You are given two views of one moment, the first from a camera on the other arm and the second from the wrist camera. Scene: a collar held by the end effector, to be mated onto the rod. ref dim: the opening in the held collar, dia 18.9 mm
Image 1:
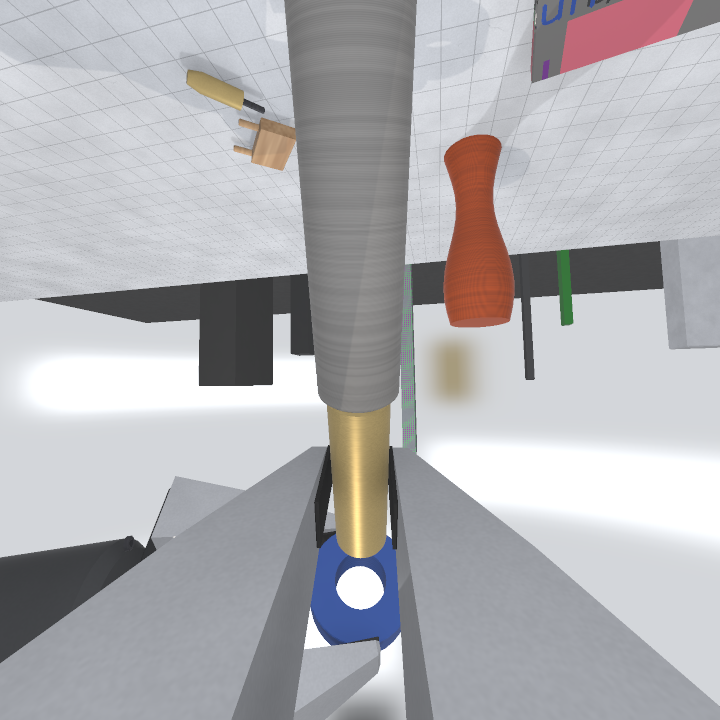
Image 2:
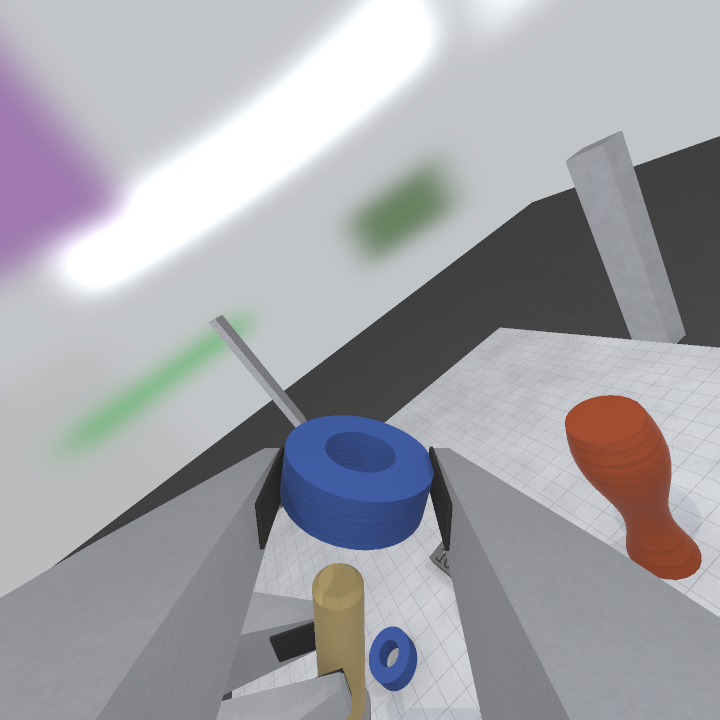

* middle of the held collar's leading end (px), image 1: (360, 579)
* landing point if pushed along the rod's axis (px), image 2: (354, 579)
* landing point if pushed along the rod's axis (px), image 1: (359, 524)
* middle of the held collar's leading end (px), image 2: (352, 492)
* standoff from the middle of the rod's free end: 30.7 mm
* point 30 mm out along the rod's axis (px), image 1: (362, 592)
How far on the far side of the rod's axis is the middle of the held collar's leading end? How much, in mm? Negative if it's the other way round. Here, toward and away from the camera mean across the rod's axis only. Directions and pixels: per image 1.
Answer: 4.9
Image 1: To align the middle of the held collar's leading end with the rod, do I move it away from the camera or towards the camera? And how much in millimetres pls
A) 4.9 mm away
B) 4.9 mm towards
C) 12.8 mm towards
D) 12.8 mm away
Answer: B
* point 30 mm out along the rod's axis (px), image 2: (334, 494)
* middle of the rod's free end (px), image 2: (337, 579)
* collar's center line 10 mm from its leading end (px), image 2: (358, 460)
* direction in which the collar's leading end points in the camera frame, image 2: [-0.17, 0.94, 0.29]
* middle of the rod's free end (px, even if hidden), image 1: (361, 537)
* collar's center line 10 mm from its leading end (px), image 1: (360, 589)
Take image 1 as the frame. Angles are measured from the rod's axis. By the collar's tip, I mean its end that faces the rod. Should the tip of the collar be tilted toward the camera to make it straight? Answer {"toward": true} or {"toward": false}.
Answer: {"toward": false}
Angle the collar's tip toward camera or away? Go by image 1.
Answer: away
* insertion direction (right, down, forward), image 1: [-0.01, -0.88, -0.47]
